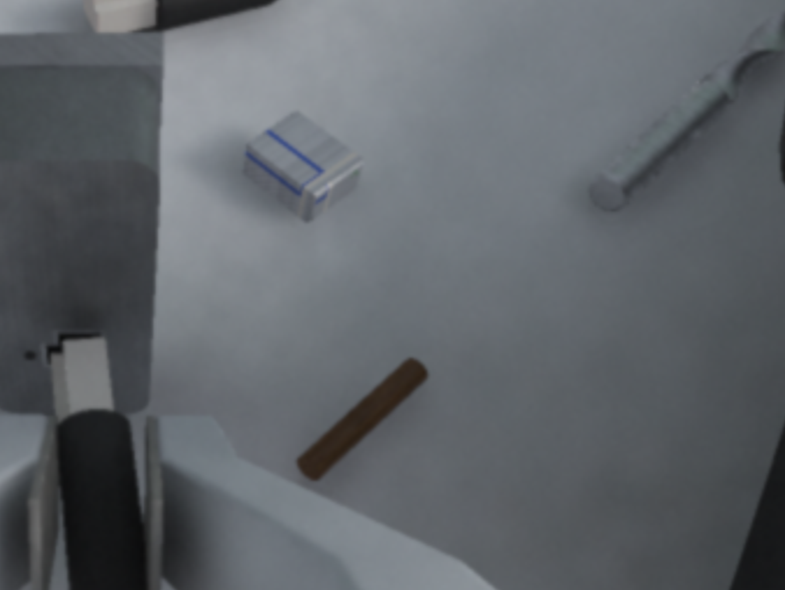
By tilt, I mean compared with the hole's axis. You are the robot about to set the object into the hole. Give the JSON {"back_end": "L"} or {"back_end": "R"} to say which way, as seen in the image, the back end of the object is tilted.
{"back_end": "R"}

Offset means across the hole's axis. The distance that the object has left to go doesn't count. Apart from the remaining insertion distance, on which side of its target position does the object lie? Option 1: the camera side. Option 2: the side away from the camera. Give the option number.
1

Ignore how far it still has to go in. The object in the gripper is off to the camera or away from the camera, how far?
To the camera, 4 mm.

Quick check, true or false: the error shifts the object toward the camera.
True

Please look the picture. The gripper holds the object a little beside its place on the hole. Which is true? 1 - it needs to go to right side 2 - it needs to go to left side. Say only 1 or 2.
2
